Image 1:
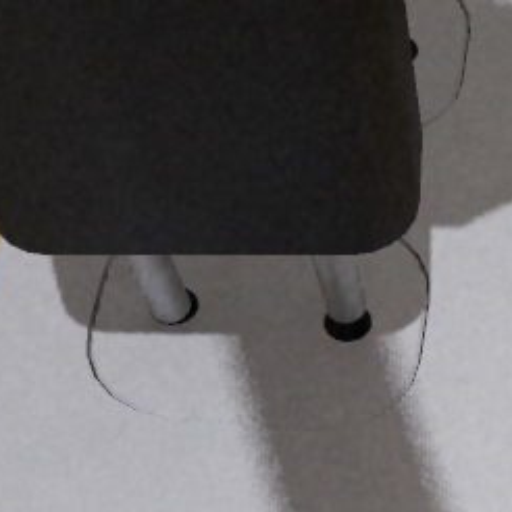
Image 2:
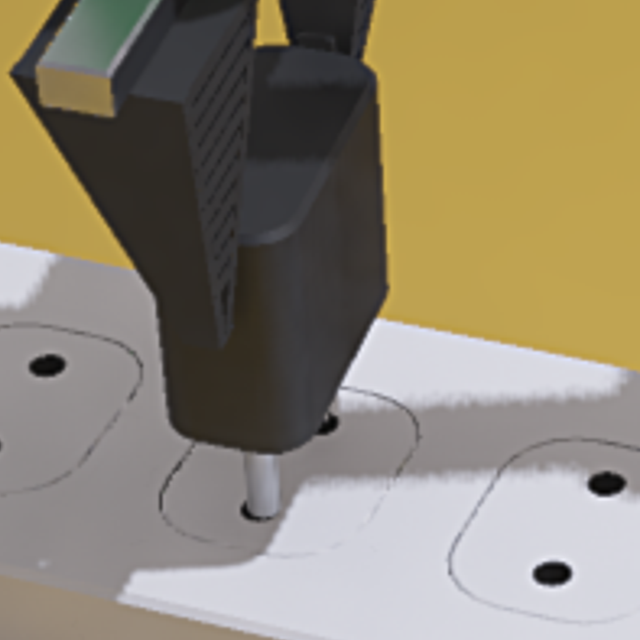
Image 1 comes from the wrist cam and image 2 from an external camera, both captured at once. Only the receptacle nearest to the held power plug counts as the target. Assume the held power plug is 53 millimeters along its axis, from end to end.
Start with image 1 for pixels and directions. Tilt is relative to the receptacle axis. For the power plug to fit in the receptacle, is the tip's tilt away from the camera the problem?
Yes
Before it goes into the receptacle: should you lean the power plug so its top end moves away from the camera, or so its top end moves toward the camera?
away
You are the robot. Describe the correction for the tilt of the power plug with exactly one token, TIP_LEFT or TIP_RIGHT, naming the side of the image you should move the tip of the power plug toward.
TIP_LEFT
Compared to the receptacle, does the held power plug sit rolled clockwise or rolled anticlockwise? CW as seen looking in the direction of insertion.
Anticlockwise
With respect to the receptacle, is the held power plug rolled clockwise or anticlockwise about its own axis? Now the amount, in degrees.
5 degrees anticlockwise
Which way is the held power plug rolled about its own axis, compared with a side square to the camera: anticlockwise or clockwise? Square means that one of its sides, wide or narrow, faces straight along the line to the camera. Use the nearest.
Clockwise
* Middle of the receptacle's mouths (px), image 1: (260, 313)
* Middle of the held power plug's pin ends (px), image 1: (259, 309)
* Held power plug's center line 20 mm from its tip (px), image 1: (206, 160)
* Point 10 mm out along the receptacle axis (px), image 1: (241, 242)
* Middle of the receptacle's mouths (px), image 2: (290, 465)
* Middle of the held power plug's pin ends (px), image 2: (289, 462)
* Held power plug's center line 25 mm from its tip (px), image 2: (277, 314)
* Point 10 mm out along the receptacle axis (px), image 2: (283, 405)
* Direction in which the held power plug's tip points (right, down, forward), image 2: [0.01, 0.72, 0.70]
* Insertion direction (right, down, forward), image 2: [0.05, 0.75, 0.66]
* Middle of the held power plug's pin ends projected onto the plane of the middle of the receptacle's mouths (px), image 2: (289, 466)
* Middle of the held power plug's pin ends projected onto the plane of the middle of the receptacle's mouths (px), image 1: (260, 313)
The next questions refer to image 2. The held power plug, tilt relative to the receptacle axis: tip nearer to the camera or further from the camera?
Further
